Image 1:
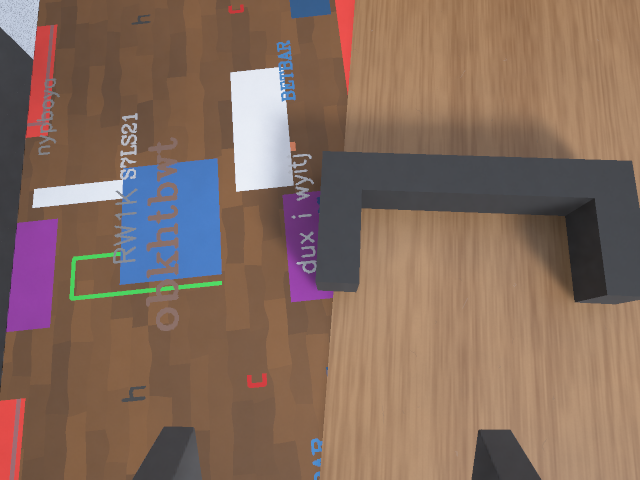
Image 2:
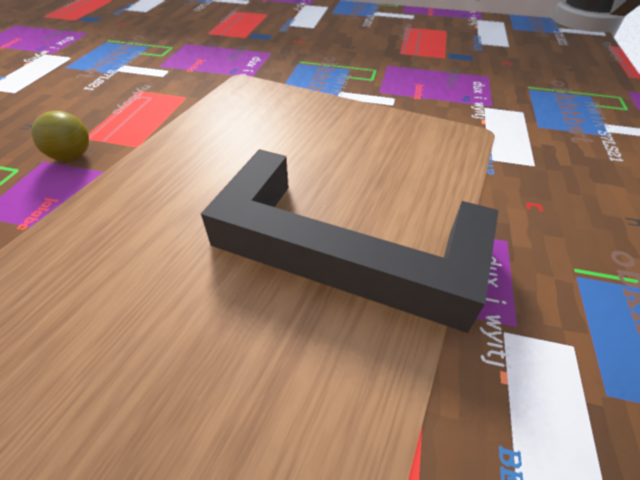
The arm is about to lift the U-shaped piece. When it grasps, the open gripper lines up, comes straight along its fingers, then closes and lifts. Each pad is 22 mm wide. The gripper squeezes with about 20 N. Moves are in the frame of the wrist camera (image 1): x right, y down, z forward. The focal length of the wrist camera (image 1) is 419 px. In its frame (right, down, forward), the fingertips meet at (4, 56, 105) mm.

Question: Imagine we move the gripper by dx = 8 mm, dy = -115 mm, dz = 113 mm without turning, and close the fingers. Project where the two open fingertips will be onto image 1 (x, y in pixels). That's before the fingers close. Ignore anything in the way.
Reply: (276, 127) and (408, 125)

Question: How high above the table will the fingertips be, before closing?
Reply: 50 mm

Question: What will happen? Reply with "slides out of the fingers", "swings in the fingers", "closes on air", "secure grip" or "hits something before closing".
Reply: closes on air

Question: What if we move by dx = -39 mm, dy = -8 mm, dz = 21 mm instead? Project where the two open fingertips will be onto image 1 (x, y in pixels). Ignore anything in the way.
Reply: (91, 397) and (317, 399)
